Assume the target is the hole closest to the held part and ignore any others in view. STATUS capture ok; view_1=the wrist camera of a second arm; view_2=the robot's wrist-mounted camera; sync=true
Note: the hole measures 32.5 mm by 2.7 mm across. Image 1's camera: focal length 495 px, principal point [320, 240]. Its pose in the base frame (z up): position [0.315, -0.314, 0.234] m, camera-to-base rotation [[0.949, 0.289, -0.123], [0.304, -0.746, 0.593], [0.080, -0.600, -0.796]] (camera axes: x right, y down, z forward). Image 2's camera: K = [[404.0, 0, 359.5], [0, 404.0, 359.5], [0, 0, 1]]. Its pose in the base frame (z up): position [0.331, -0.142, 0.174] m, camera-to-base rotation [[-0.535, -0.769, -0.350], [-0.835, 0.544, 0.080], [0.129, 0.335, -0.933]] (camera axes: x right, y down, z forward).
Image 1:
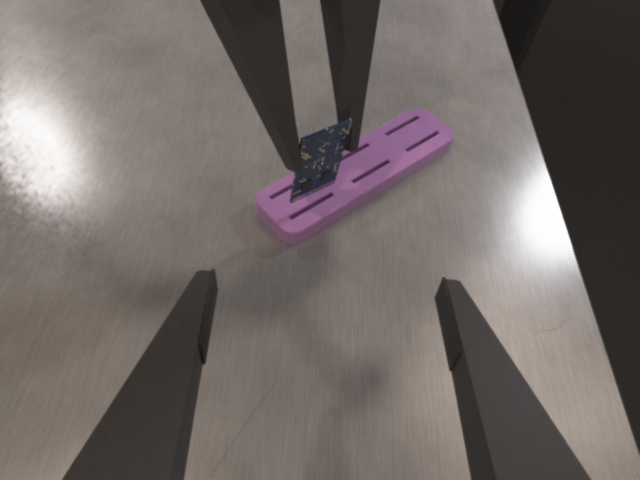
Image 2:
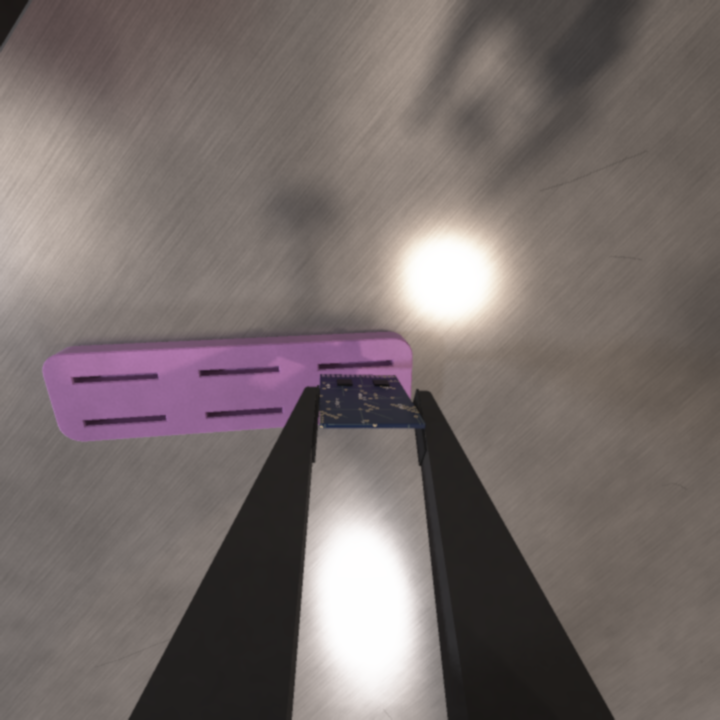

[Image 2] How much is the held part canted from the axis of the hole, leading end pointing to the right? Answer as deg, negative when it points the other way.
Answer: 0
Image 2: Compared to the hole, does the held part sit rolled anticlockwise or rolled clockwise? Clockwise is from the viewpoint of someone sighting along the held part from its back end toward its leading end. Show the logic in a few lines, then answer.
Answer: Across its leading end, its midline runs from [319, 375] to [395, 376]
Matched to the hole, that would run from [319, 378] to [395, 374]
So it's rolled about 4° clockwise
=> clockwise
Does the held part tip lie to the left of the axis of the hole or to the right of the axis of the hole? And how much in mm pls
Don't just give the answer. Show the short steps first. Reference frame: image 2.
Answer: Leading end at [357, 376], hole at [356, 365]
Gap along the axis ≈ 10.2 mm
Pushed straight in, it lands at [355, 367]
Its miss has a component of 1.7 px to the left
Scale that way ≈ 2.29 px/mm
Offset = 1.7 / 2.29 = 0.7 mm
=> left, 0.7 mm
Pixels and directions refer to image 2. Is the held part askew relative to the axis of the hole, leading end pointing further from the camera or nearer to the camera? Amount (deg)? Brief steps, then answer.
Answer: If it were straight, the held part would be seen about 23° from end-on
It's seen about 18° from end-on
Its back end leans 23 - 18 = 5° nearer to the camera, so its leading end points further from the camera
=> further, 5 degrees
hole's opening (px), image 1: [311, 205]
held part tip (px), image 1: [312, 192]
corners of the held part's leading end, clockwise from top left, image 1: [289, 201], [332, 181], [334, 183], [291, 203]
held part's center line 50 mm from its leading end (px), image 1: [327, 128]
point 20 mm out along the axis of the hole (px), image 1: [314, 182]
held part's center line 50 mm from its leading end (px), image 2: [373, 425]
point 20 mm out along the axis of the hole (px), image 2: [362, 382]
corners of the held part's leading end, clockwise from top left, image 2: [319, 373], [395, 374], [395, 378], [319, 377]
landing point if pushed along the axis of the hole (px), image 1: [311, 204]
